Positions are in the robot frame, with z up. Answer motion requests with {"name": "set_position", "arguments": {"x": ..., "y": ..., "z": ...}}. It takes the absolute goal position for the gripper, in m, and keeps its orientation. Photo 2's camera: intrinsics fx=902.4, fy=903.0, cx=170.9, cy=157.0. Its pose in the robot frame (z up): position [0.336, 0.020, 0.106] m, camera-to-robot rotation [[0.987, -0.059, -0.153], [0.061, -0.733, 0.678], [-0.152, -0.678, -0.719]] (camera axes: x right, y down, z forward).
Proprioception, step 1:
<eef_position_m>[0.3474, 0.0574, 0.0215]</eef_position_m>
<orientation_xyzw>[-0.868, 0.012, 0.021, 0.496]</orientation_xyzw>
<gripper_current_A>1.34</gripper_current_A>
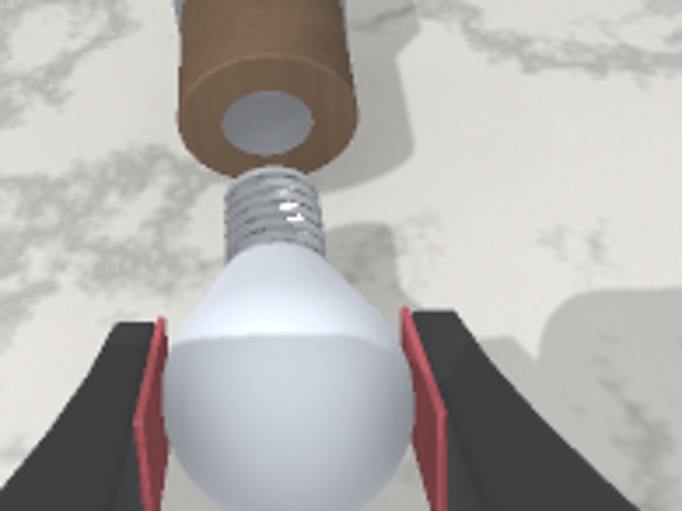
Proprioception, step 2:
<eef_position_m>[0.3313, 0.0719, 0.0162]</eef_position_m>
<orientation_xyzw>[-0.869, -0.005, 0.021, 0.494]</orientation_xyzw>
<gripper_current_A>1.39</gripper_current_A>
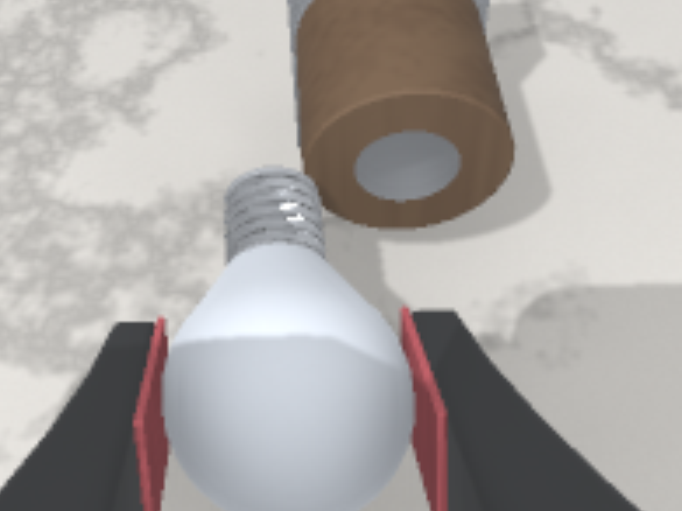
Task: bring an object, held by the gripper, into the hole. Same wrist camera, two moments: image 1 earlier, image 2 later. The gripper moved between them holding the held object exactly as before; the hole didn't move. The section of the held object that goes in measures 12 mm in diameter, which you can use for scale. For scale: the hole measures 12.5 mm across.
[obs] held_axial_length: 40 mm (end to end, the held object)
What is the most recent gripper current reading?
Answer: 1.39 A

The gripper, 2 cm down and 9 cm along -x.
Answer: {"name": "set_position", "arguments": {"x": 0.2413, "y": 0.0719, "z": -0.0038}}
